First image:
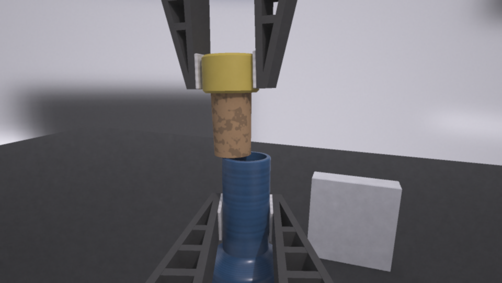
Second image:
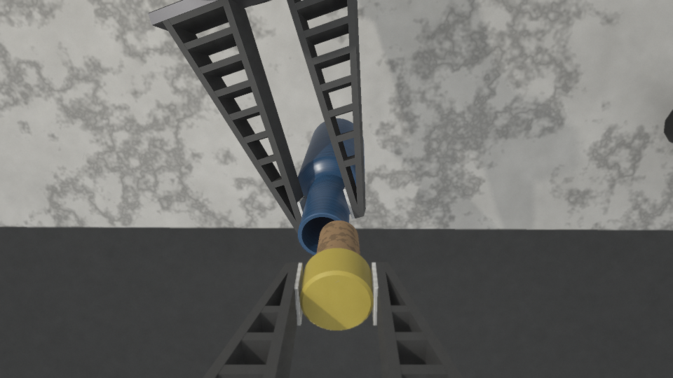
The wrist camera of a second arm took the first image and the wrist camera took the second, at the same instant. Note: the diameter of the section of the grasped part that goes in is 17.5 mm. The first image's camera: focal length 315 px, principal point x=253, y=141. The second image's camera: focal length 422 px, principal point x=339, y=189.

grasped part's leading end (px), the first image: x=232, y=153
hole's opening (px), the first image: x=246, y=156
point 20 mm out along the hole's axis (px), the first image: x=247, y=110
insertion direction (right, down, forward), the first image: [-0.01, 0.98, 0.18]
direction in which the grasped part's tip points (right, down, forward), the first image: [0.01, 0.98, 0.17]
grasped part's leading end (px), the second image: x=338, y=237
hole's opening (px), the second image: x=323, y=235
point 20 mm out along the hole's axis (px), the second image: x=318, y=262
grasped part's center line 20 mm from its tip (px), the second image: x=337, y=264
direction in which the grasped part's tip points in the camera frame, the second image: [0.02, -0.40, 0.92]
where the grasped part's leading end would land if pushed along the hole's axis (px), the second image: x=338, y=237
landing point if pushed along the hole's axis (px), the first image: x=232, y=154
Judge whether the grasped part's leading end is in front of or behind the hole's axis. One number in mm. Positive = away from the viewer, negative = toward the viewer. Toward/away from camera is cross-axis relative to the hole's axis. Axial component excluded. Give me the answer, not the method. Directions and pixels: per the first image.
2.8
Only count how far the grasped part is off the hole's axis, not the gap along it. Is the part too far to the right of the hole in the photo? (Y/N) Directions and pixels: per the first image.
N
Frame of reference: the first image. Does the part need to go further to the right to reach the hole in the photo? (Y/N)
Y
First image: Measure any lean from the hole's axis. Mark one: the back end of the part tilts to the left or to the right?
left
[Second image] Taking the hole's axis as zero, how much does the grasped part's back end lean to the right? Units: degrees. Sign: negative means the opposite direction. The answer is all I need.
2
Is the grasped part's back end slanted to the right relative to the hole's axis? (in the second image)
yes
